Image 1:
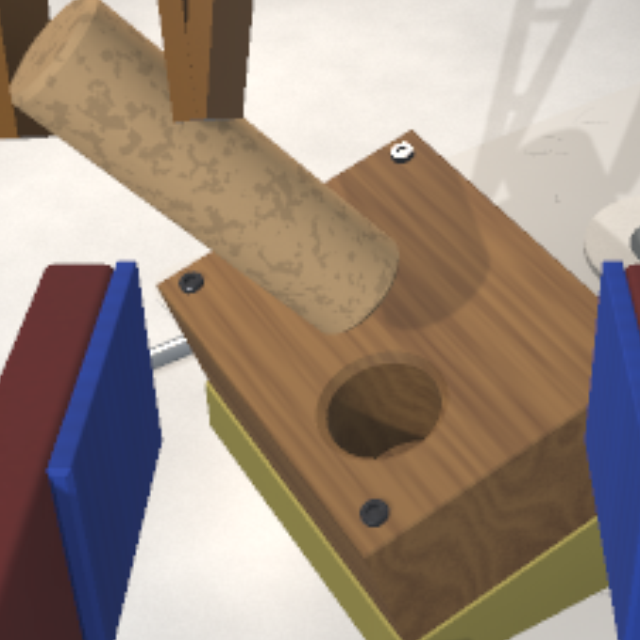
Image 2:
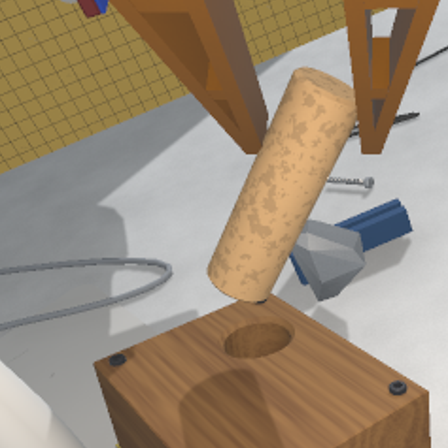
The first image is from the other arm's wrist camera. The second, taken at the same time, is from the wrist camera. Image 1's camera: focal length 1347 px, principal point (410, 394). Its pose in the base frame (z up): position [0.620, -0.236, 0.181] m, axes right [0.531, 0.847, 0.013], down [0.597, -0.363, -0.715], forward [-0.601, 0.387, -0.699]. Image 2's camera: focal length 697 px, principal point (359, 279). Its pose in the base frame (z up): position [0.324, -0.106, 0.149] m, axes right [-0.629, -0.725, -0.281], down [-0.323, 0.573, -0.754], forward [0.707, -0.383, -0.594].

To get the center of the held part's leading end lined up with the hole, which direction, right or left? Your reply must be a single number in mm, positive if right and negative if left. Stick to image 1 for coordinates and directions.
-4
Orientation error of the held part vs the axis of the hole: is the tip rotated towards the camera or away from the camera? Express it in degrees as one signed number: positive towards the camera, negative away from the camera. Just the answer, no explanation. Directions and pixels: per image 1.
14
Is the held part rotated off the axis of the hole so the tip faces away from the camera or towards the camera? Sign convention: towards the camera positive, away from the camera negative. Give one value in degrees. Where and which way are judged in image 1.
14
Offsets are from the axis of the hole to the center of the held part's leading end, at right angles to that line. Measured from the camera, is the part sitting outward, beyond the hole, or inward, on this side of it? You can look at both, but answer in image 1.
Outward
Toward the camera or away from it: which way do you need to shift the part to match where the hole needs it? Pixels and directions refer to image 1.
Toward
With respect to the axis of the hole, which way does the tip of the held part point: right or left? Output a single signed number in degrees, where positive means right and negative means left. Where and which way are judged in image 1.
28
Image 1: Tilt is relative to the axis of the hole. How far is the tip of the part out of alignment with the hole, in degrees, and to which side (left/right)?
28 degrees, right
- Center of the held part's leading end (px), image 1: (360, 288)
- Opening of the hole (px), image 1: (381, 404)
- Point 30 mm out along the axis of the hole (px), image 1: (335, 287)
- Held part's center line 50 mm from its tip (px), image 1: (107, 91)
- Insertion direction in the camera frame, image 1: [0.21, 0.59, 0.78]
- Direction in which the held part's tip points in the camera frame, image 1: [0.68, 0.50, 0.54]
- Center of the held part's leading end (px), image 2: (237, 283)
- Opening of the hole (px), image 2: (256, 336)
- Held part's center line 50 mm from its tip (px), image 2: (313, 121)
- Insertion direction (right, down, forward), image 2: [0.08, 0.88, 0.47]
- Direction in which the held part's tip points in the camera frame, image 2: [-0.44, 0.78, 0.44]
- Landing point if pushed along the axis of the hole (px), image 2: (250, 349)
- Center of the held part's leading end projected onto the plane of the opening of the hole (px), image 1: (391, 372)
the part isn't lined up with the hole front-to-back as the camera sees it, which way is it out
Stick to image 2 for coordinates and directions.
forward, toward the camera
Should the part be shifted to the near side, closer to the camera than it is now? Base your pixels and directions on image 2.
No
